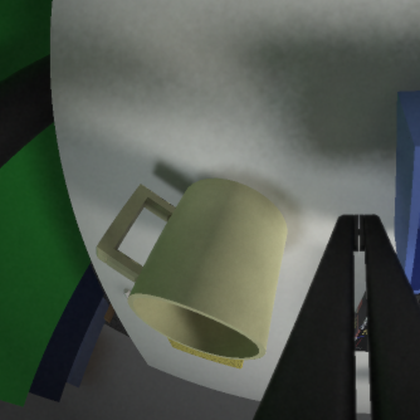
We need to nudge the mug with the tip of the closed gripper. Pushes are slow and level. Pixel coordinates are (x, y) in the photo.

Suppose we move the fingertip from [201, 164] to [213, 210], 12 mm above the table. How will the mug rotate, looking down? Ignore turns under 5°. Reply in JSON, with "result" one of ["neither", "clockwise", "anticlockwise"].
{"result": "neither"}
